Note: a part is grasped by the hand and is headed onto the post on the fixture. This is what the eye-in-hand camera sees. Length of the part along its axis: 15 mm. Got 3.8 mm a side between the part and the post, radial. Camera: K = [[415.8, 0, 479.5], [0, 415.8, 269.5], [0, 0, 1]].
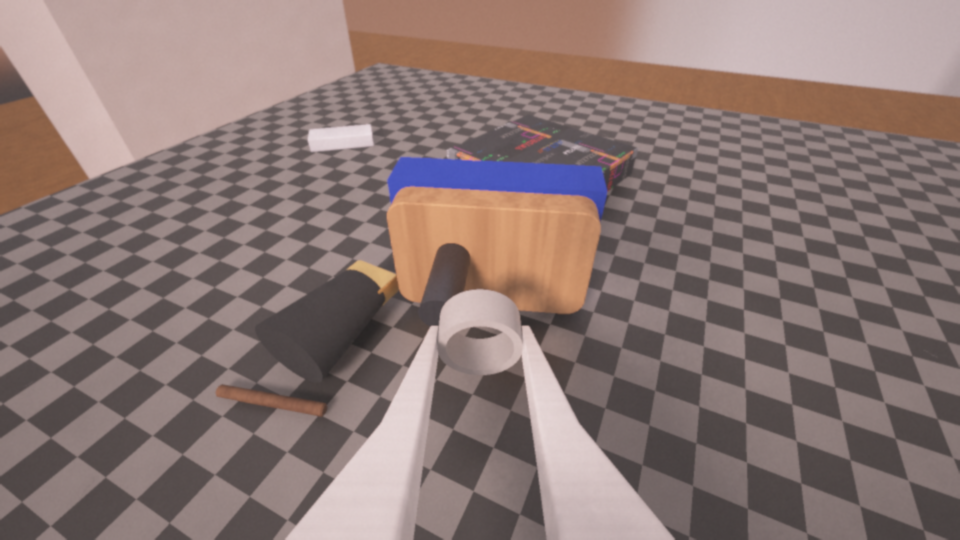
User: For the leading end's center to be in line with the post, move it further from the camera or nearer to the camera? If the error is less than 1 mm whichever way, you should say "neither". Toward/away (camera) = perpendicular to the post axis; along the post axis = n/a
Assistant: Further
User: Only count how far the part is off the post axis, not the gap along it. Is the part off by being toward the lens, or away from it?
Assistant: Toward the lens, 9.3 mm.
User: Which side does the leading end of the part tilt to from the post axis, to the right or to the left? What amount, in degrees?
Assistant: Left, 6°
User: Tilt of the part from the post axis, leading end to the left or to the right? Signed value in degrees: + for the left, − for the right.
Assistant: 6
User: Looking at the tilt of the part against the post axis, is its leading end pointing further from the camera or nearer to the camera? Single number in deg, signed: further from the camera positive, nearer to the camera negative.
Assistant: 1
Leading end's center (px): [479, 318]
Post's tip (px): [438, 315]
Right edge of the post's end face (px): [458, 319]
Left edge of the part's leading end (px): [440, 313]
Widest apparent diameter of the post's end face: 41 px
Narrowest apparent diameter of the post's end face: 28 px
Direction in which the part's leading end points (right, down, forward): [0.00, -0.64, 0.76]
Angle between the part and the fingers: 14°
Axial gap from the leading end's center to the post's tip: 5.8 mm
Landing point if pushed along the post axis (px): [481, 307]
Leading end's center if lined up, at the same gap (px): [435, 325]
